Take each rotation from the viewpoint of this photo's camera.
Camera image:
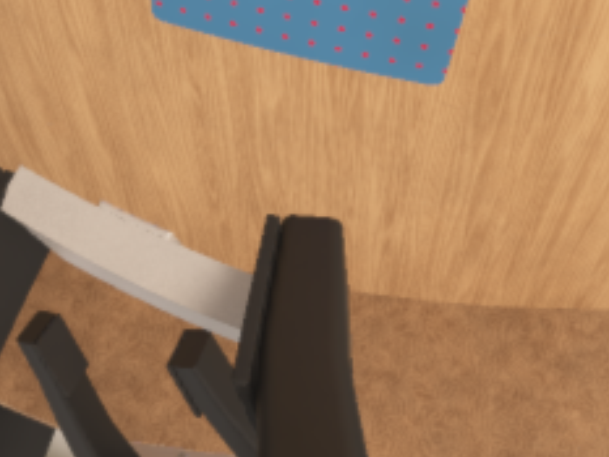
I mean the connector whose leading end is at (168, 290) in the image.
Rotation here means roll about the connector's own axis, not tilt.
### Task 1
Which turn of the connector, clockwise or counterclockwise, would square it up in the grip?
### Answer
Counterclockwise

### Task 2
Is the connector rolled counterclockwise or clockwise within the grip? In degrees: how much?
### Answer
15° clockwise
